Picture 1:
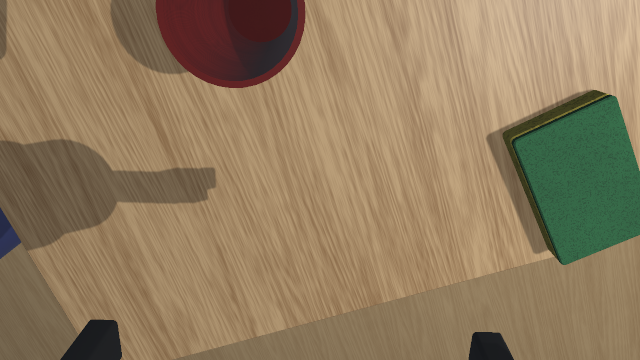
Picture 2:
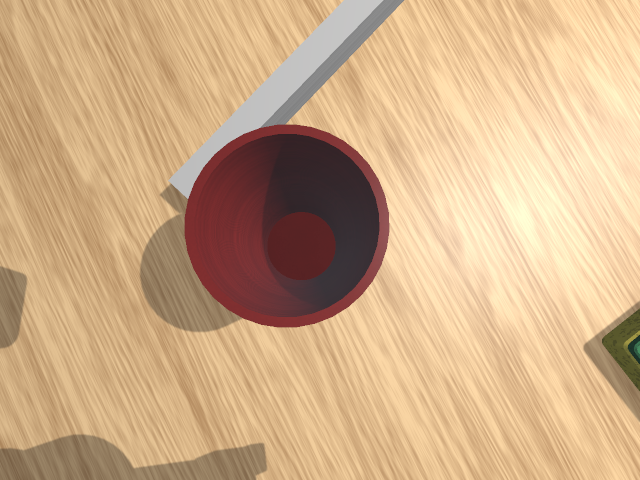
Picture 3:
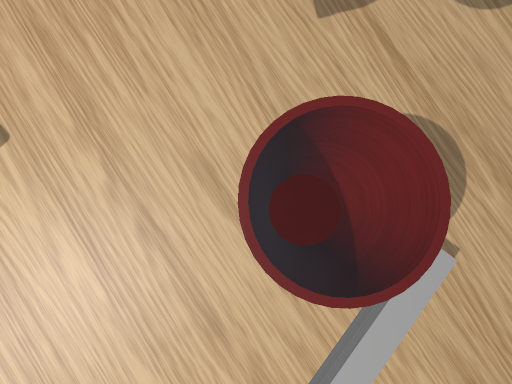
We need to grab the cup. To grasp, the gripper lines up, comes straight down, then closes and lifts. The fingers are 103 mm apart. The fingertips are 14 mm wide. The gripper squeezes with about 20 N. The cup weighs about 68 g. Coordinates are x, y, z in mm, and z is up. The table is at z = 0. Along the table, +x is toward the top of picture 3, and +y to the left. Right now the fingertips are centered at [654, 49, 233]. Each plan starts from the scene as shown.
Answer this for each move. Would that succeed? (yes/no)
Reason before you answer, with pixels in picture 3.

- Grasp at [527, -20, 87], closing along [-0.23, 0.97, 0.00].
Open fingertips: [228, 367] and [491, 303]
Their height above the table: 87 mm
Way in: clear.
Between the pads: nothing. They close 9 mm to the side of it.
Answer: no

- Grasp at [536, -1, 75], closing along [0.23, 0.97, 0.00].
Open fingertips: [184, 276] and [429, 333]
Their height above the table: 75 mm
Way in: clear.
The fingers overlap it by 32 mm from their tips.
They only catch its edge, so the first finger pushes it aside.
Answer: no
